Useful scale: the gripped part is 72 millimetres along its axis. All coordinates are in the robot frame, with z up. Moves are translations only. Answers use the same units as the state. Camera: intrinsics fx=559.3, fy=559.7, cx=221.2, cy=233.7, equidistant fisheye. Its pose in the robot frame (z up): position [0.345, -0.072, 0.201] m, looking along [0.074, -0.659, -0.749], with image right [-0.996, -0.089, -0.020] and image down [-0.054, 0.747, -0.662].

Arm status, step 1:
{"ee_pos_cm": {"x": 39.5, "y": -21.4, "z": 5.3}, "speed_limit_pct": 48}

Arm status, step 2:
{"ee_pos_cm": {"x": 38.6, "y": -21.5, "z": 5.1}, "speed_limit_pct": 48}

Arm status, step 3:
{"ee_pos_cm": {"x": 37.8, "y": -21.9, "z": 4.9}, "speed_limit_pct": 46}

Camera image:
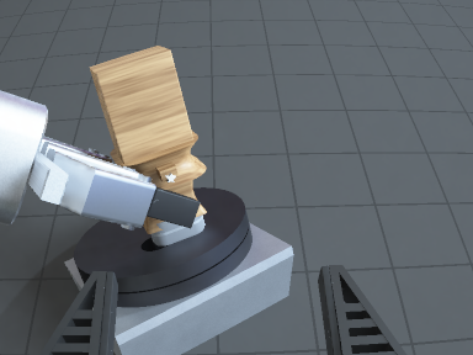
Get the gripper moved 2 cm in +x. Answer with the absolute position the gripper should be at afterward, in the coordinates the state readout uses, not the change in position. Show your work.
Now at {"x": 37.8, "y": -21.9, "z": 4.9}
Move by {"x": 2.0, "y": 0.0, "z": 0.0}
x: 37.8 + 2.0 = 39.8
y: -21.9 + 0.0 = -21.9
z: 4.9 + 0.0 = 4.9
Final answer: {"x": 39.8, "y": -21.9, "z": 4.9}
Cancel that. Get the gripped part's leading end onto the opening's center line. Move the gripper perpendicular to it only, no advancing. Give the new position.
{"x": 38.2, "y": -21.9, "z": 4.8}
